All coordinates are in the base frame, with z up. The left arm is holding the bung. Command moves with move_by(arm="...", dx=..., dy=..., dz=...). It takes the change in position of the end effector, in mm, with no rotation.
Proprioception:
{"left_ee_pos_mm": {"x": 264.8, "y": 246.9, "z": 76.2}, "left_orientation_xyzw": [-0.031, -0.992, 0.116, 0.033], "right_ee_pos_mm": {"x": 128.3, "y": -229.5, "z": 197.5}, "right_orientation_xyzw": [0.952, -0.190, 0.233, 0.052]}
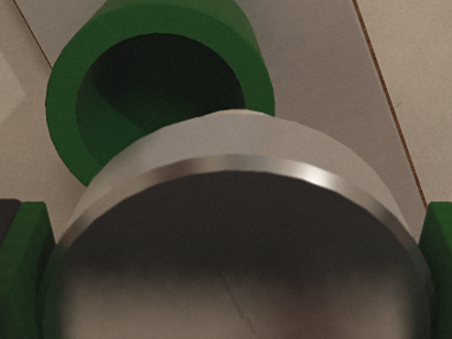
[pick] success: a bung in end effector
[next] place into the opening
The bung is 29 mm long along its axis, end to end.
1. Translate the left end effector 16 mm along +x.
move_by(arm="left", dx=16.0, dy=0.0, dz=0.0)
